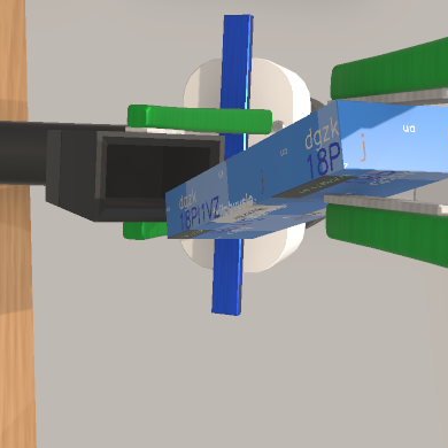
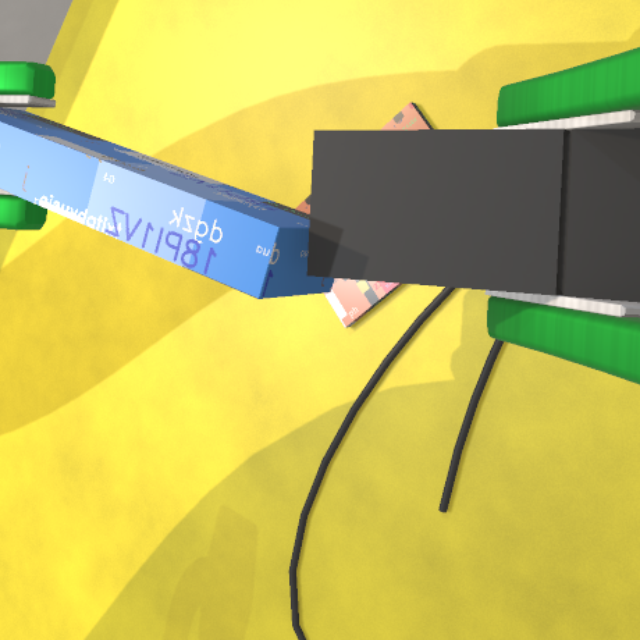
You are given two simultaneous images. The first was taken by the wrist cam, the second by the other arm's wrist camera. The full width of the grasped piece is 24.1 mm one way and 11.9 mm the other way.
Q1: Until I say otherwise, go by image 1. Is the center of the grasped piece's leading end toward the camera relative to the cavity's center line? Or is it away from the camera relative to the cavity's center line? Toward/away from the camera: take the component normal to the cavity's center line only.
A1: Away

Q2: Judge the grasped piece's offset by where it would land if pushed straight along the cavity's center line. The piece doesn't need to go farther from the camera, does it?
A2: No, it doesn't.

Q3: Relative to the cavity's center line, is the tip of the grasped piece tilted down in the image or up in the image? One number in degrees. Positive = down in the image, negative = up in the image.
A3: 15

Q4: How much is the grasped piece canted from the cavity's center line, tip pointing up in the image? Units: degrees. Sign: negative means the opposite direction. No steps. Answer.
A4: -15

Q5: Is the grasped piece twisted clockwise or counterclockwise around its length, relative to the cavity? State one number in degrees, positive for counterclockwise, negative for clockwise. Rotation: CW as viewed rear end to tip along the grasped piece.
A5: 0

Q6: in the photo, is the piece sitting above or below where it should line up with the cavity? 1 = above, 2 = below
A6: 2

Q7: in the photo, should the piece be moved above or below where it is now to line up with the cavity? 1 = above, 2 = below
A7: 1

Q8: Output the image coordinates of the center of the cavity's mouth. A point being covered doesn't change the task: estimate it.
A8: (161,177)

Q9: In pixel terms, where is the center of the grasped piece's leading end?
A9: (208,216)

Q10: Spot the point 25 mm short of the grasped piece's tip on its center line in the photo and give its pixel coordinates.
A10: (250,199)

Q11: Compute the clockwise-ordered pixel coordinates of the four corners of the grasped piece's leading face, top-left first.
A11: (165,193), (248,195), (251,239), (167,238)

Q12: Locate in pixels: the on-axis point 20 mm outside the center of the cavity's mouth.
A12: (189,183)

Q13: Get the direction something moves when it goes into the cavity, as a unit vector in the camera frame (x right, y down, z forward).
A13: [-0.30, -0.04, 0.95]

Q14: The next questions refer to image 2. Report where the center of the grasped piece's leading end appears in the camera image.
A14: (306,262)

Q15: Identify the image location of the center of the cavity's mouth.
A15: (359,207)

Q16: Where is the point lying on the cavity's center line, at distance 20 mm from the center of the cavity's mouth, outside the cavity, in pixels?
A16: (263,203)

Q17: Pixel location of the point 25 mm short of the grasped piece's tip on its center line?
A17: (191,216)

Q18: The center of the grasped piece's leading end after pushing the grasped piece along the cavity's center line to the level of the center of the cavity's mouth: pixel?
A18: (322,263)

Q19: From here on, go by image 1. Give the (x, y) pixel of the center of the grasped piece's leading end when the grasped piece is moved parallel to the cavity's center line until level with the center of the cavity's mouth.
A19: (204,215)

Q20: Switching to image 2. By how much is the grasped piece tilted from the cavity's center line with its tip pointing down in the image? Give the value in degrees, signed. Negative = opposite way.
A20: 15

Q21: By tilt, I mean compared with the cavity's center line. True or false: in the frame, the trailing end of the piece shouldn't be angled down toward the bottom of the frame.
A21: False
